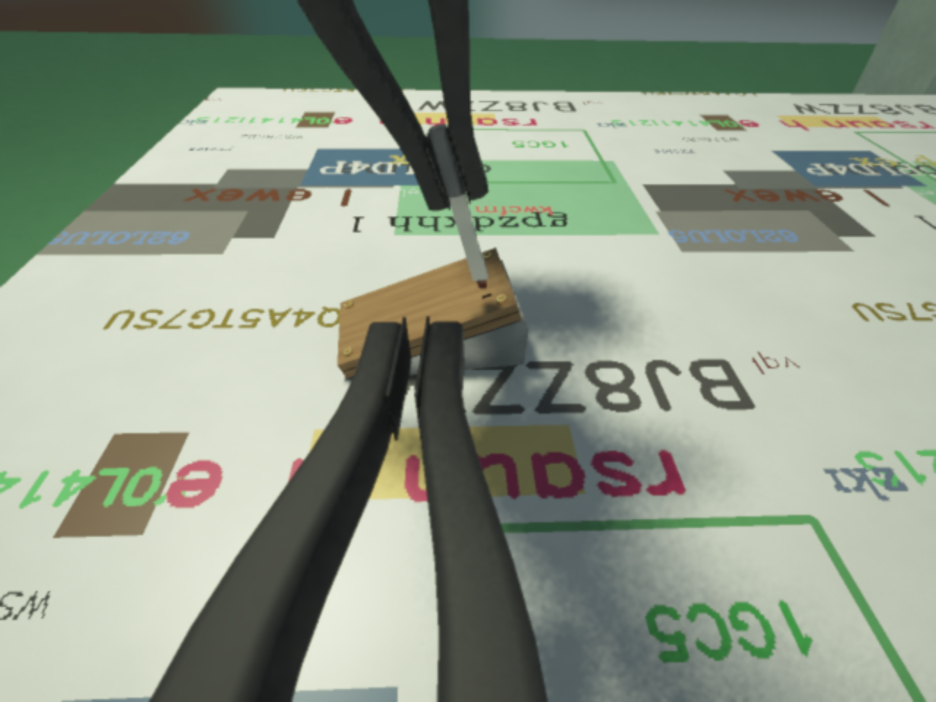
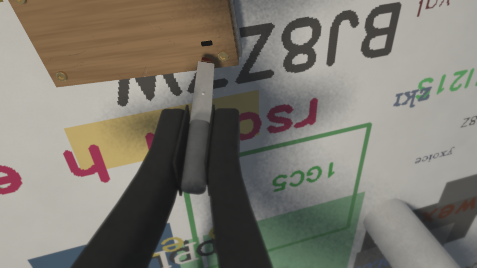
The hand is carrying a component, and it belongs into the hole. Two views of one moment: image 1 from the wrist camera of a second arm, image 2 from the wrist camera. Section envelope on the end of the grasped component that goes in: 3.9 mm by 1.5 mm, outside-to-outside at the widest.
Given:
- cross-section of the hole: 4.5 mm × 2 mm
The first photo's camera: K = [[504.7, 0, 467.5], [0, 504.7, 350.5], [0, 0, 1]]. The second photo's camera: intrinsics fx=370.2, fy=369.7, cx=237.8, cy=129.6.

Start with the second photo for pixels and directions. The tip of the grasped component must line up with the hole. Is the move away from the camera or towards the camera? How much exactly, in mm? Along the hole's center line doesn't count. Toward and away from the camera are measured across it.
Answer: towards, 2.8 mm
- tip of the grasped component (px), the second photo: (206,58)
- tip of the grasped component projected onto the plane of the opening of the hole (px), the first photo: (487,300)
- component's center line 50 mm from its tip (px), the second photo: (198,139)
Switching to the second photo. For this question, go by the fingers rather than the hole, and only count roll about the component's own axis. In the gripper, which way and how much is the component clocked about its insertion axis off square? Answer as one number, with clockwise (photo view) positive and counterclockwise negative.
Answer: 13°
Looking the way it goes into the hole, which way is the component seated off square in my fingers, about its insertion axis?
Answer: Clockwise
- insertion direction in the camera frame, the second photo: [0.03, -0.64, 0.77]
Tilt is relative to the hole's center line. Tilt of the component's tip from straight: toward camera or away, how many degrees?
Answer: Away, 2°
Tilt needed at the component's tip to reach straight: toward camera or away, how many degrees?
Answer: Toward, 2°
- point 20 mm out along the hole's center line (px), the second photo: (201,68)
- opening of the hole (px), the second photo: (206,43)
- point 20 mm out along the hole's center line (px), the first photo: (473,260)
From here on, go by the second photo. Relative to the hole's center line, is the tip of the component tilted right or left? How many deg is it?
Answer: left, 2°
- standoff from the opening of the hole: 7.1 mm
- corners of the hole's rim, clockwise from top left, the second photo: (200,41), (211,40), (212,45), (201,46)
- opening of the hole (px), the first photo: (486,296)
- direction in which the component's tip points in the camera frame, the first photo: [0.25, 0.70, 0.67]
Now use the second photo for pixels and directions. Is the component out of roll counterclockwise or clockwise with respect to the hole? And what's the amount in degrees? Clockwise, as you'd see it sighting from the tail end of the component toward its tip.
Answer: clockwise, 20°
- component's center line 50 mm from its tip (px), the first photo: (452,179)
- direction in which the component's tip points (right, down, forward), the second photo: [-0.02, -0.62, 0.79]
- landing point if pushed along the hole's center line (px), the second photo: (208,50)
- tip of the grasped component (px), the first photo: (483,287)
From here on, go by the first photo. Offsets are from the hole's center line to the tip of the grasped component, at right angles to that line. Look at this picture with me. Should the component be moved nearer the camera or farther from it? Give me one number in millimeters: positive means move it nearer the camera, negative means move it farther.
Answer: -3.0 mm
